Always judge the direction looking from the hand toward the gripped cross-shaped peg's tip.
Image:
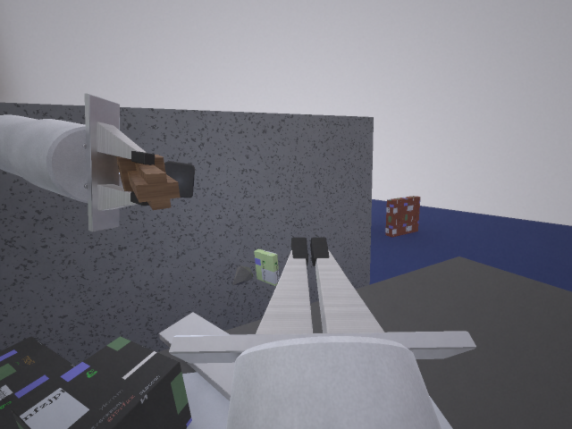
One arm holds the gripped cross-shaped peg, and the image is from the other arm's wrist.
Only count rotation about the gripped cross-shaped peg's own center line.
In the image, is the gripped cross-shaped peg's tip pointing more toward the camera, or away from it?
toward
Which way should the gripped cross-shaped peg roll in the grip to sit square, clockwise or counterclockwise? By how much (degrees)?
10° counterclockwise
